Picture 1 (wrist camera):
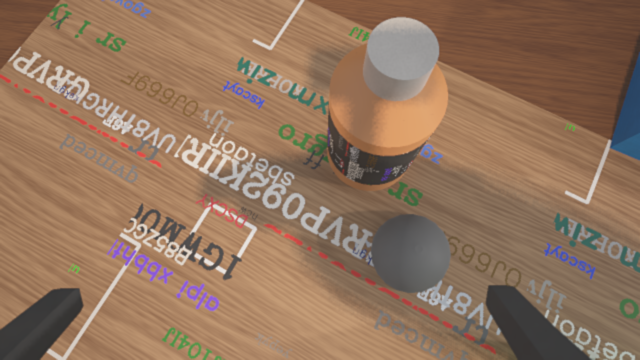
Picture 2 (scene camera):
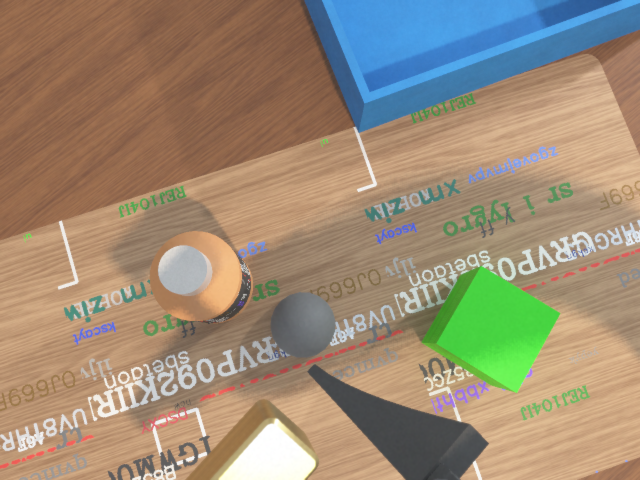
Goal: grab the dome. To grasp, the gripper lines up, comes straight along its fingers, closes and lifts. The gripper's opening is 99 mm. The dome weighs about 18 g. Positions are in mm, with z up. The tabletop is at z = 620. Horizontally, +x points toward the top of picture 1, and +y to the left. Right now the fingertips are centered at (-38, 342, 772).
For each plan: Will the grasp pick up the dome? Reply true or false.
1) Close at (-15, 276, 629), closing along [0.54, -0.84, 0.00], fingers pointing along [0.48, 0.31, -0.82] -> true
